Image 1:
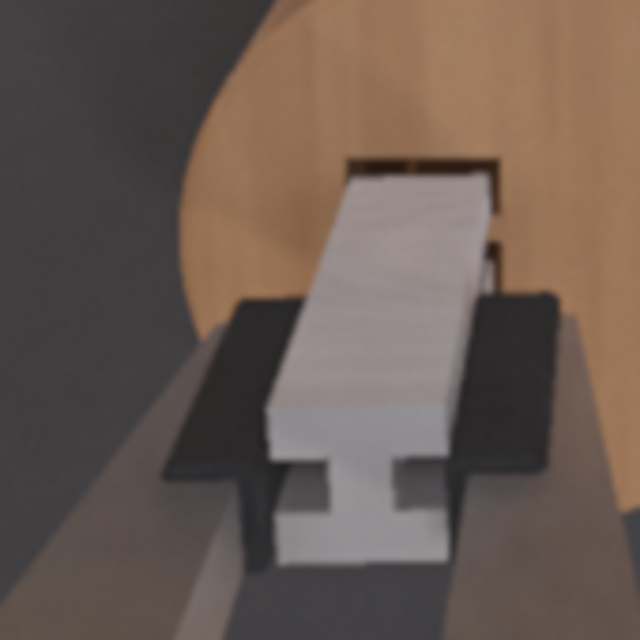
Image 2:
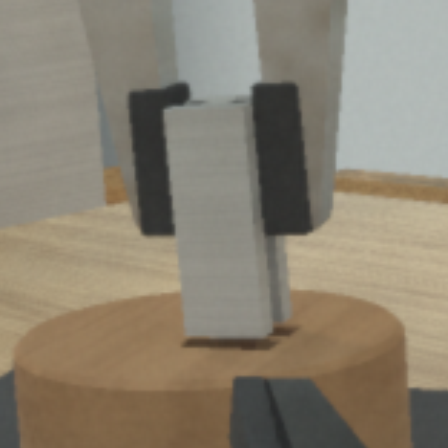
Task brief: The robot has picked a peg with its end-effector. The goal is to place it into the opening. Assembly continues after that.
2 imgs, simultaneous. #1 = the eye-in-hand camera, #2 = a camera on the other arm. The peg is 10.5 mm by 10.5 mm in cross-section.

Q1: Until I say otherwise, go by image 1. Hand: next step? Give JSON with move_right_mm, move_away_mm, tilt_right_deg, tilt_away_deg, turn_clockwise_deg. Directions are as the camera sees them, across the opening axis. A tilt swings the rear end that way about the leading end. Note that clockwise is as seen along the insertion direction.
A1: {"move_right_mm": 0.0, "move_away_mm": -0.1, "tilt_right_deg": -1, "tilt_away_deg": 1, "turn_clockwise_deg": 1}
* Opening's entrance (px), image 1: (424, 229)
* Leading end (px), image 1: (422, 239)
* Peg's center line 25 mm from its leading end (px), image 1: (372, 442)
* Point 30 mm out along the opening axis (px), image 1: (354, 486)
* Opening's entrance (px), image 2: (239, 336)
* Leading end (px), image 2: (239, 326)
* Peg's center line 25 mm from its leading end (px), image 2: (221, 134)
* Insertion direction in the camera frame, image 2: [0.09, 0.98, 0.16]
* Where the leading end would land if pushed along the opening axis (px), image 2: (239, 336)
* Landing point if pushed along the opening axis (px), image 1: (424, 230)
